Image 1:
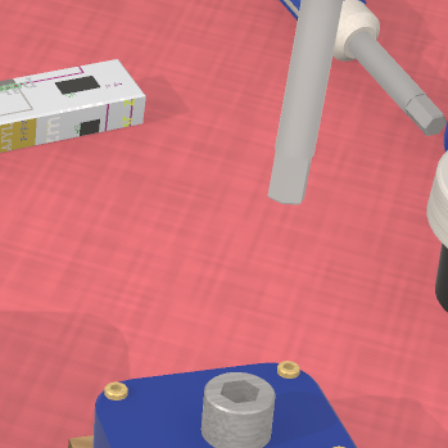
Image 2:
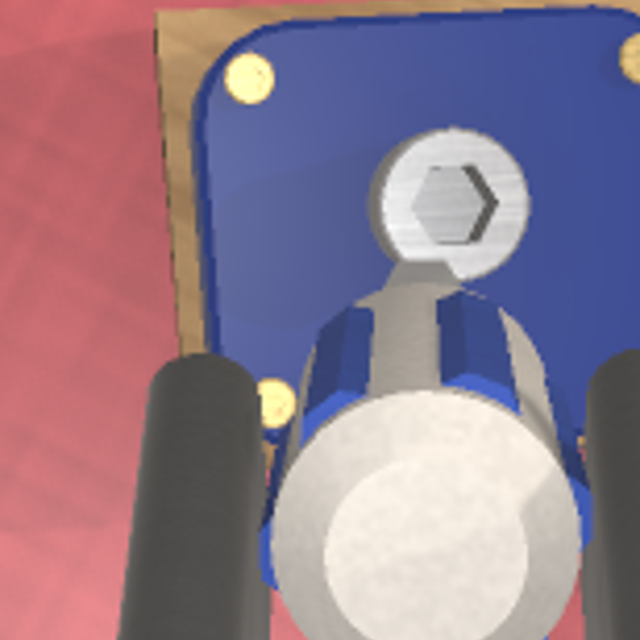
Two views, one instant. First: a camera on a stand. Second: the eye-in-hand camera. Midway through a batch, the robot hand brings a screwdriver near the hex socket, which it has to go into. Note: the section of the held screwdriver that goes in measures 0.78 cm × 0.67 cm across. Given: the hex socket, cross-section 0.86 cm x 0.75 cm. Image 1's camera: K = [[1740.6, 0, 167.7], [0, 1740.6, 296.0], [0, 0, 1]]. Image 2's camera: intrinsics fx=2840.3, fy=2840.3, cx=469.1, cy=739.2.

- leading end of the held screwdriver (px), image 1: (285, 198)
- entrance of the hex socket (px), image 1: (240, 391)
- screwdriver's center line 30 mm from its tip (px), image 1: (312, 53)
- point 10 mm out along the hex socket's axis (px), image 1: (243, 351)
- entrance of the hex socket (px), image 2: (454, 205)
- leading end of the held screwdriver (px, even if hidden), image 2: (422, 300)
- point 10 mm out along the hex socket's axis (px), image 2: (469, 205)
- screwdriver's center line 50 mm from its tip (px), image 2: (424, 423)
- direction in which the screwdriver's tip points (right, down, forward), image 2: [-0.02, -0.31, 0.95]
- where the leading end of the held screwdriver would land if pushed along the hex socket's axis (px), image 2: (370, 288)
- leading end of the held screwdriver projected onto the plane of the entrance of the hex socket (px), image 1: (267, 366)
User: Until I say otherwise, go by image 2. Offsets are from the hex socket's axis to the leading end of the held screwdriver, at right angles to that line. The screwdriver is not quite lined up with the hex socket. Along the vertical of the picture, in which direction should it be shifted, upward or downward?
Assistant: Upward
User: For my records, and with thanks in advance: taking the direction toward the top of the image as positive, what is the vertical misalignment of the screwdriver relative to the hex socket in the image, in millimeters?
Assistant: -7.8 mm
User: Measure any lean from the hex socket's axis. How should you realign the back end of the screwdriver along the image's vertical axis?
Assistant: Tilt it up
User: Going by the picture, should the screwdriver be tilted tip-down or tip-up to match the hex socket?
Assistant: tip-down
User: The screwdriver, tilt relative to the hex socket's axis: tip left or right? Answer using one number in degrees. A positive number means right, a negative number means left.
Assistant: 7
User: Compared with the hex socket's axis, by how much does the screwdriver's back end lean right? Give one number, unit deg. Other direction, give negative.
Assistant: -7
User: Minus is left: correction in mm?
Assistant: 8.2 mm
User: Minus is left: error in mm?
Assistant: -8.2 mm
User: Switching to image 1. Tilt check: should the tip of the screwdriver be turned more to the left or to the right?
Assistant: right
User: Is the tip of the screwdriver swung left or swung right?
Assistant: It's swung left.
